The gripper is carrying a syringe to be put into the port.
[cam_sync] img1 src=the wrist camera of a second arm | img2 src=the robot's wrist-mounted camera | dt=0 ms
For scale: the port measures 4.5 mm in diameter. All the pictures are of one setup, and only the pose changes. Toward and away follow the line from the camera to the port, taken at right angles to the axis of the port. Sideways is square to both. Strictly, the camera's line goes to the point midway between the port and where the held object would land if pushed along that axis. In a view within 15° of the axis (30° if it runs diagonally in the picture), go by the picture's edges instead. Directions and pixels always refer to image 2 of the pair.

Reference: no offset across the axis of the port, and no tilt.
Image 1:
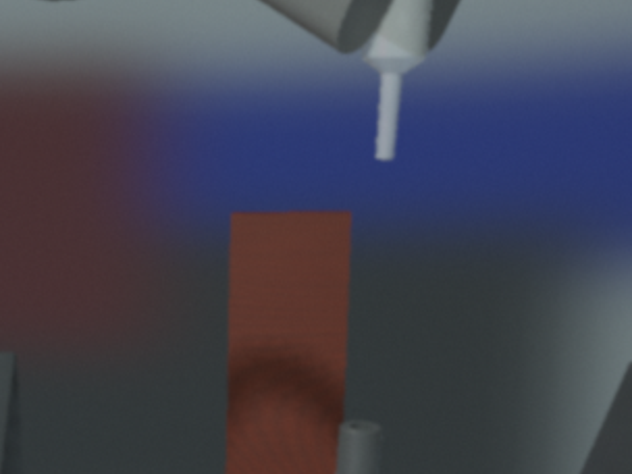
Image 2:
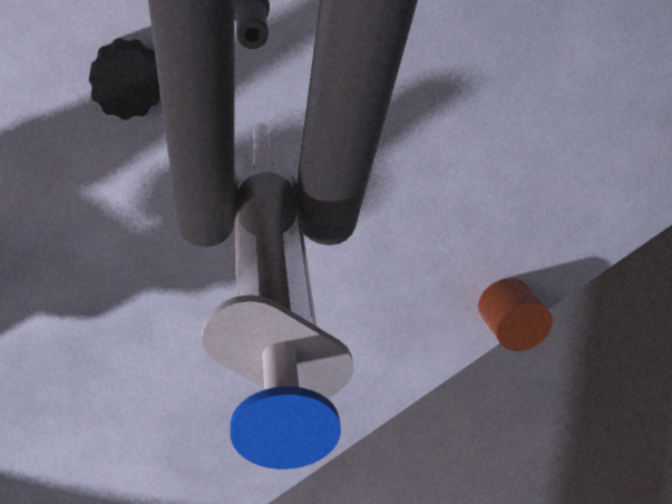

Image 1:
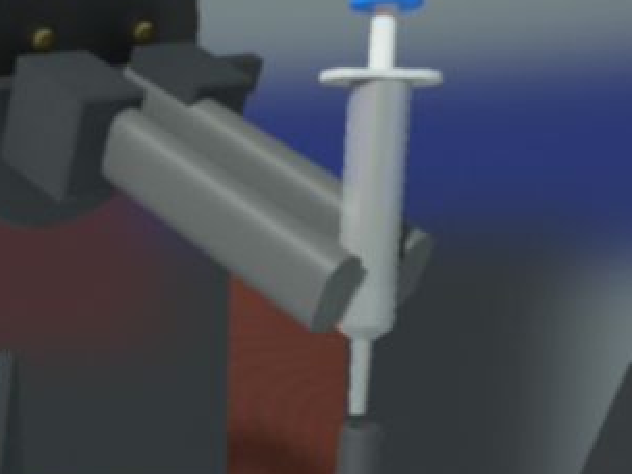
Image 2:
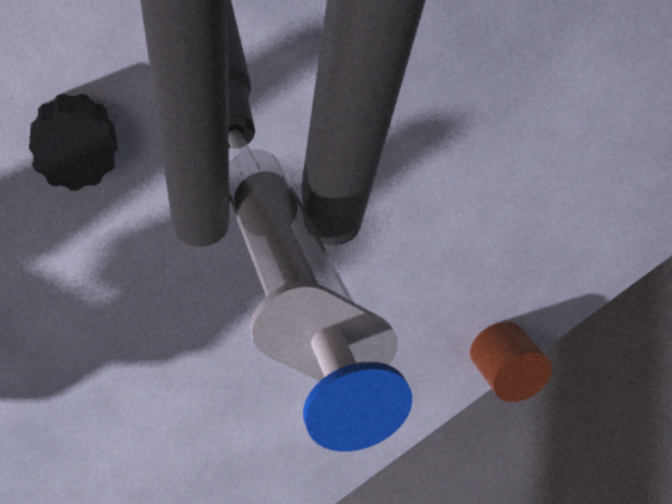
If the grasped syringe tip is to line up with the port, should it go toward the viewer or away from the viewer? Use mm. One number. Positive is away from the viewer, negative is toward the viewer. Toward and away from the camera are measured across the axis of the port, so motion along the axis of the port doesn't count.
1
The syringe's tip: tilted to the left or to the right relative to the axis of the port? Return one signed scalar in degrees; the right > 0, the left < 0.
-6.5
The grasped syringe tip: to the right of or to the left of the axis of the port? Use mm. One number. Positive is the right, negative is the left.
0
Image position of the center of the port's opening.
(235, 132)
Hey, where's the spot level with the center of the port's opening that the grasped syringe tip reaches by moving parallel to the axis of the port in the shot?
(233, 129)

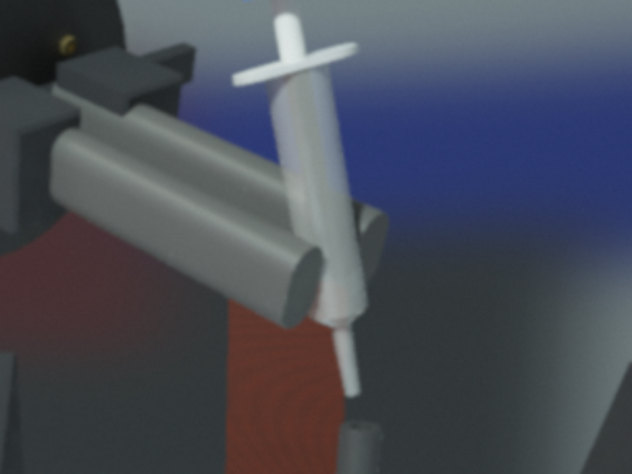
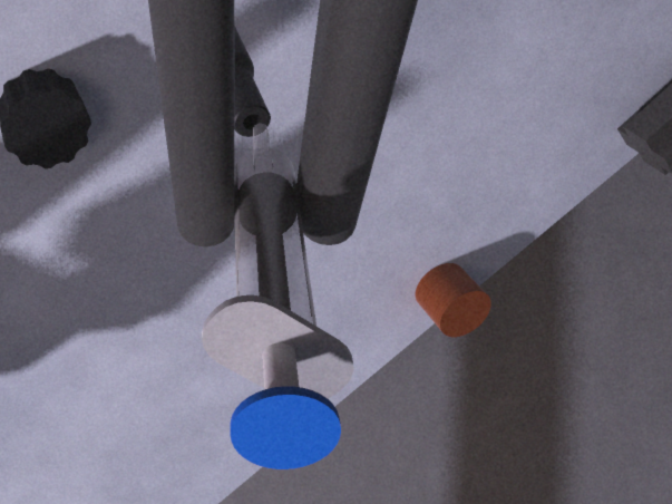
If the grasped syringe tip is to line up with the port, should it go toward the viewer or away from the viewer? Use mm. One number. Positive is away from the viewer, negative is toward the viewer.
3
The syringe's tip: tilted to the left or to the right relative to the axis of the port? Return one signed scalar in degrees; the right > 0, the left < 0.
9.0
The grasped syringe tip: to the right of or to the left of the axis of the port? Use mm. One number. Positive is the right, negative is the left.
1
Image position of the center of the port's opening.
(252, 122)
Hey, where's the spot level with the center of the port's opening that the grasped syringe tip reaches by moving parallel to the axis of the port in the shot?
(252, 112)

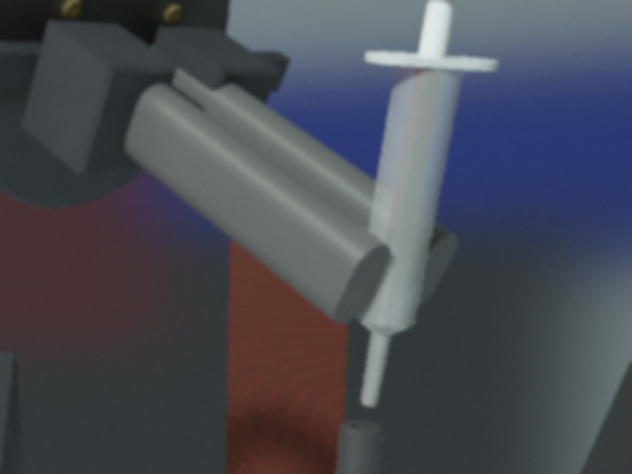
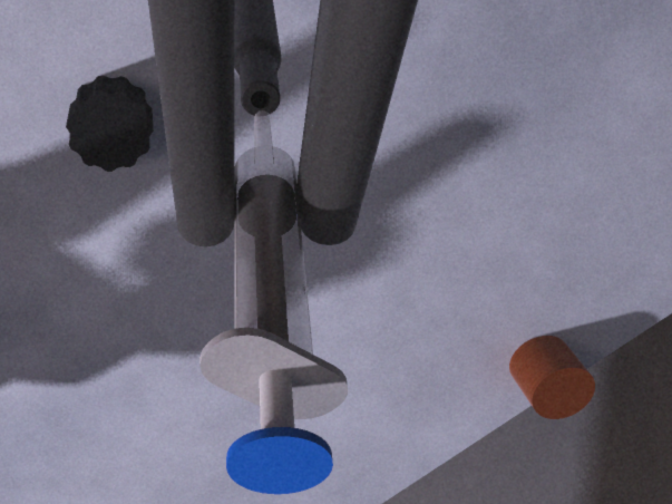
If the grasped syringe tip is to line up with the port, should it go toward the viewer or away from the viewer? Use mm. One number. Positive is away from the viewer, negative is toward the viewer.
-1
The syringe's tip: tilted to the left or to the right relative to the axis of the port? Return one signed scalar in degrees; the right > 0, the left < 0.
1.2
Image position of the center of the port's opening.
(260, 99)
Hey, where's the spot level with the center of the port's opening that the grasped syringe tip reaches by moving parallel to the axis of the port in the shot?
(261, 105)

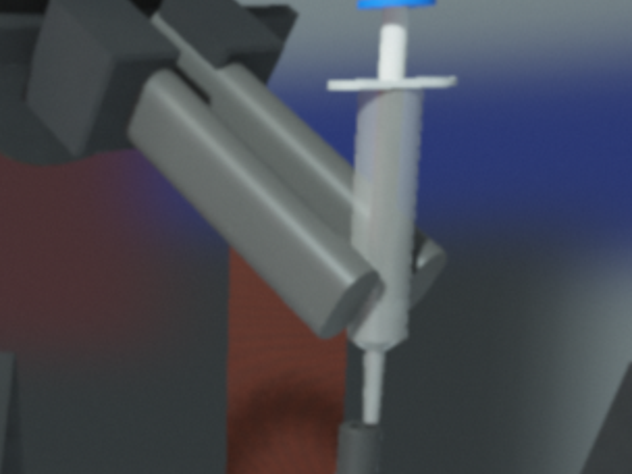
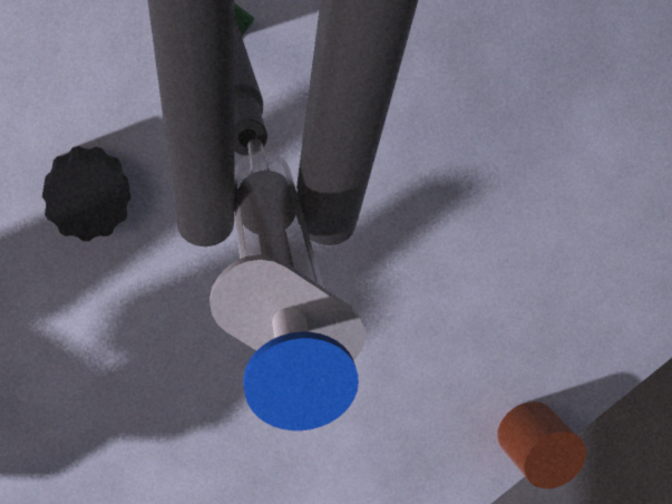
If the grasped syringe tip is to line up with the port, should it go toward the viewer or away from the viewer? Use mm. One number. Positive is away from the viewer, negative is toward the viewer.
-2
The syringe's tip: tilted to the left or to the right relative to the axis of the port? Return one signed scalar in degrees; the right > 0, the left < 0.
1.5
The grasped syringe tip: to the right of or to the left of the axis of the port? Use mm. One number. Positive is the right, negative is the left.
1
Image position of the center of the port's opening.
(247, 138)
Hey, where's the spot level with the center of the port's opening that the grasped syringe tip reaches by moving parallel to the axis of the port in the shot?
(254, 143)
